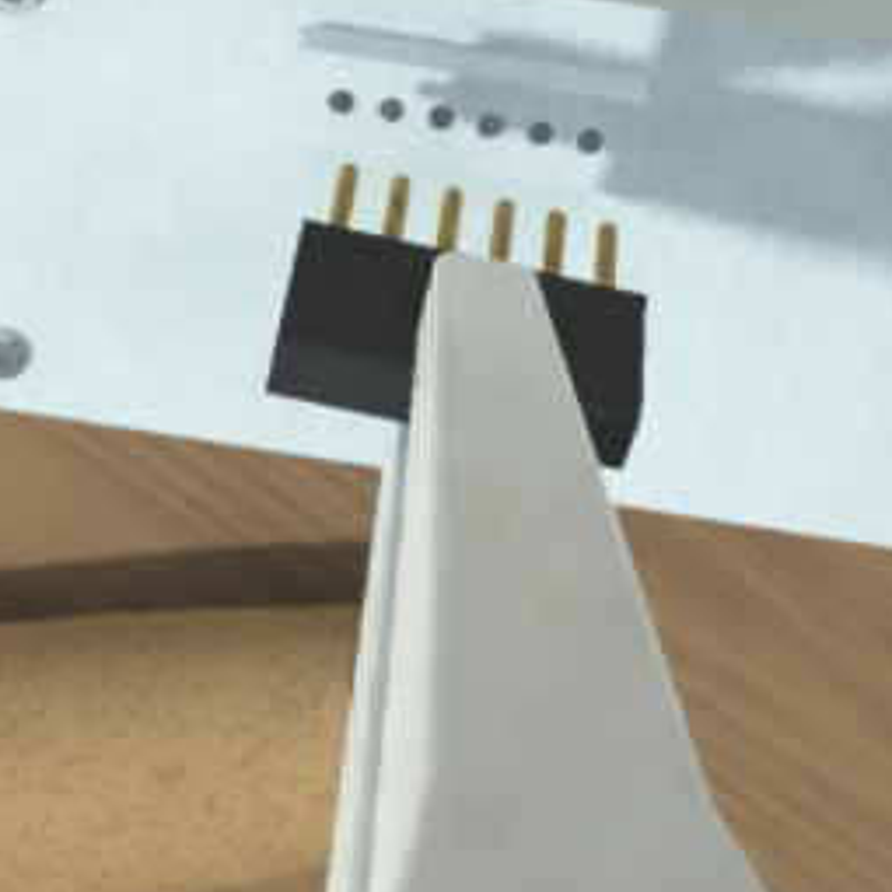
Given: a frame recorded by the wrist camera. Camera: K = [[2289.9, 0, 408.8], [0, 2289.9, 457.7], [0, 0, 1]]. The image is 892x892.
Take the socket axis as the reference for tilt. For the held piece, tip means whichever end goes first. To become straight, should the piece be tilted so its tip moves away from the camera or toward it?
It should be tilted so its tip moves away from the camera.

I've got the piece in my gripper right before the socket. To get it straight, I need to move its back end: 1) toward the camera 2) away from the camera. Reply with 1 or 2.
1

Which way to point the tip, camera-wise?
Away from the camera.

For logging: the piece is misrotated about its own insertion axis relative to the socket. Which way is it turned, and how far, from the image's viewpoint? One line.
clockwise 4 degrees

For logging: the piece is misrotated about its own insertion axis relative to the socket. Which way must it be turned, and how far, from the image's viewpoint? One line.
counterclockwise 4 degrees

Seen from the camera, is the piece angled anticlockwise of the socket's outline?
No

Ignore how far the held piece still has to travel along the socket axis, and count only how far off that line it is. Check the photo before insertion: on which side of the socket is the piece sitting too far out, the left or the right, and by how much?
The right, 1.4 mm
